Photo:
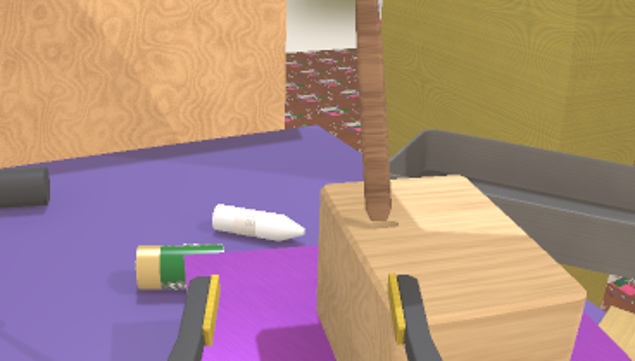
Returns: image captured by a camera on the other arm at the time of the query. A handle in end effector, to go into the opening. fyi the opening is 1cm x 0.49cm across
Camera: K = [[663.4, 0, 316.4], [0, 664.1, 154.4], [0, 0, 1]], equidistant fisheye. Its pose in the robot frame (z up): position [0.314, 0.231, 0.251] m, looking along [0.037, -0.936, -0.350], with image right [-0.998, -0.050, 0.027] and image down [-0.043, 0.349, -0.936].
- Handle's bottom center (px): (378, 220)
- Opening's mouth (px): (384, 224)
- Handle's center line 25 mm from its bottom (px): (375, 145)
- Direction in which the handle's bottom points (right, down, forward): [0.05, 1.00, 0.00]
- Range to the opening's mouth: 22.7 cm
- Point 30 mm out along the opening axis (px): (390, 141)
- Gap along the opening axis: 2.9 mm
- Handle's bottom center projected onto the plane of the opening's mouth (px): (378, 228)
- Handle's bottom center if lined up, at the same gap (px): (385, 216)

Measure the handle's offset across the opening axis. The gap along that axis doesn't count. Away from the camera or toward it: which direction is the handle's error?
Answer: Toward the camera.

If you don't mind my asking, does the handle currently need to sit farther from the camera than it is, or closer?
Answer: farther

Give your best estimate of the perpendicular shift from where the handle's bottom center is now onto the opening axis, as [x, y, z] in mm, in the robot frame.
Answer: [-2.2, -3.2, 0.0]

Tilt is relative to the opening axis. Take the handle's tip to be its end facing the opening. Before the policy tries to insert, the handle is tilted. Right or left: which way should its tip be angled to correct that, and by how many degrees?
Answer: Left, 7 degrees

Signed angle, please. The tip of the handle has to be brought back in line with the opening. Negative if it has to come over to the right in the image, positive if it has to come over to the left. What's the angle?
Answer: 7°

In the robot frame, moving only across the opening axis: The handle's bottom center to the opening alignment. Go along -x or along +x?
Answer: -x

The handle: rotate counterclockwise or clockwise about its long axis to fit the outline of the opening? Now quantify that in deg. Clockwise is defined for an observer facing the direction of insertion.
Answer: Unclear from this view: somewhere between 12° counterclockwise and 43° counterclockwise. I'd look again from closer, or from another side.

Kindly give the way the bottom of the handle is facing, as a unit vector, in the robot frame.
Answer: [-0.09, 0.35, -0.93]

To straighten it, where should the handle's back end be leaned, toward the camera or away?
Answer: It should be leaned toward the camera.

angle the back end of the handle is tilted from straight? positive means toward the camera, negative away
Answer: -20°

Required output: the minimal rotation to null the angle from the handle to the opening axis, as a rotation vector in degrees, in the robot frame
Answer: [-21, -6, 0]
